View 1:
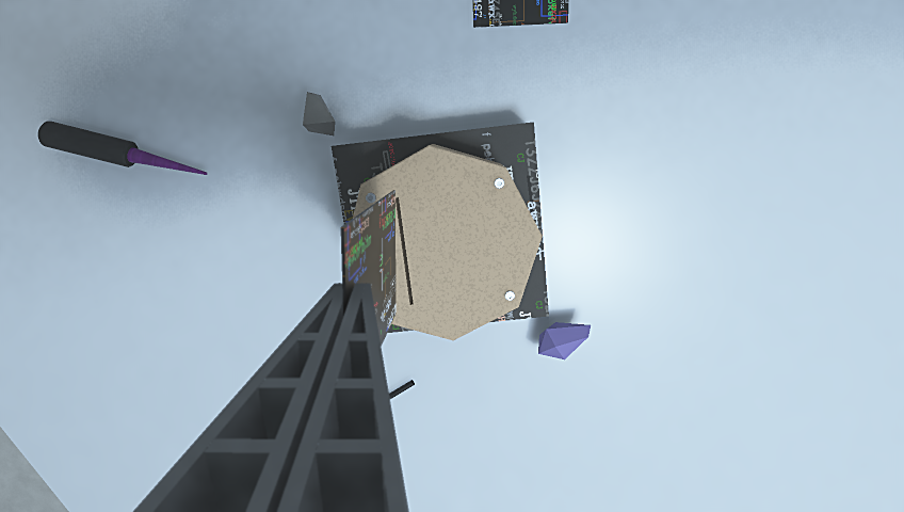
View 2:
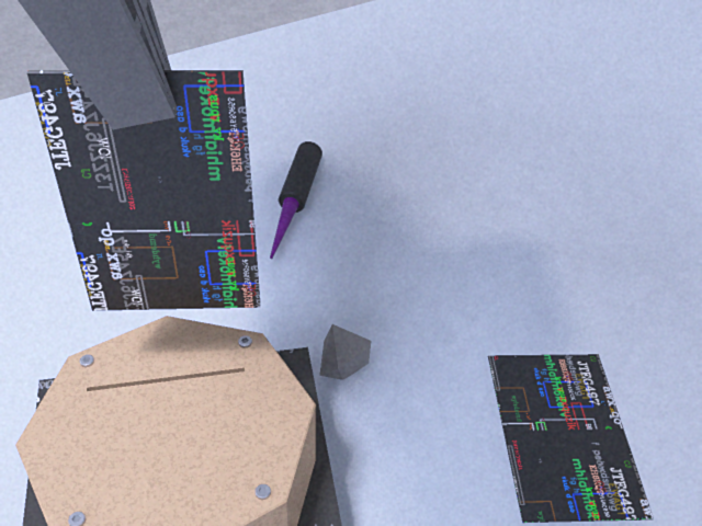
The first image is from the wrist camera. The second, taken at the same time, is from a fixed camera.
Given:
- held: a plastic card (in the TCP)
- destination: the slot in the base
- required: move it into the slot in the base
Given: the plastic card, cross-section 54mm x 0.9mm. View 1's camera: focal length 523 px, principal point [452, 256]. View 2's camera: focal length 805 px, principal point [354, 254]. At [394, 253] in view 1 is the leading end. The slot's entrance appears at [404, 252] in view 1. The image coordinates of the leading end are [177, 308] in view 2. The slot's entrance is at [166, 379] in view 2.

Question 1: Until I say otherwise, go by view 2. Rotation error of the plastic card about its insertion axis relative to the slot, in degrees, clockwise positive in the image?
+8
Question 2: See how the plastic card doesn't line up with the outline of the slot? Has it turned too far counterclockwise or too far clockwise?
clockwise
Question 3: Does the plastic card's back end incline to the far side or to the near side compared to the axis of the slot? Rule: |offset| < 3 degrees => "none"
none
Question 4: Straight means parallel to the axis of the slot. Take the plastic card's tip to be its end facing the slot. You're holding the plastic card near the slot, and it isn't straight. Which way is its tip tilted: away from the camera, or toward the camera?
toward
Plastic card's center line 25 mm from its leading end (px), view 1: [384, 268]
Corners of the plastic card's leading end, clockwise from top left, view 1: [393, 193], [395, 193], [396, 310], [394, 310]
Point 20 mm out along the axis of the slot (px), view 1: [400, 262]
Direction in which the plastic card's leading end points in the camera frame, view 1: [0.05, -0.23, 0.97]
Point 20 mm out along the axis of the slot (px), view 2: [159, 342]
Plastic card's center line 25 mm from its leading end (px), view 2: [167, 251]
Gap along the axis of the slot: 36.4 mm
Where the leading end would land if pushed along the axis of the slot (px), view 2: [189, 377]
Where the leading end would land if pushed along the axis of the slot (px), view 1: [403, 237]
